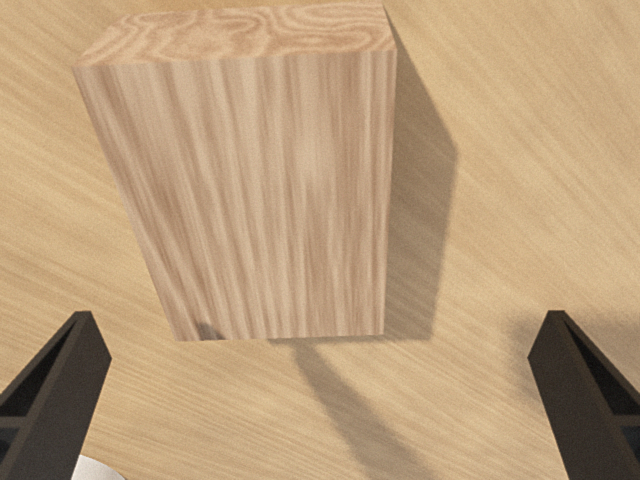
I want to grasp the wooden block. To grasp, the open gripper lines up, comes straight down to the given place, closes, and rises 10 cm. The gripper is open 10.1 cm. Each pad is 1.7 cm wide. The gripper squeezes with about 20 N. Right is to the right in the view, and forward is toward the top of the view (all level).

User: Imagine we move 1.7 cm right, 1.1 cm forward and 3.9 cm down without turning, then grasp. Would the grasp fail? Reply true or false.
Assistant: true

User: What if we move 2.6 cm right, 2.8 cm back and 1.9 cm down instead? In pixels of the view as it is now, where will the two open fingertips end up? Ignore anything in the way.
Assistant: (236, 344) and (575, 343)
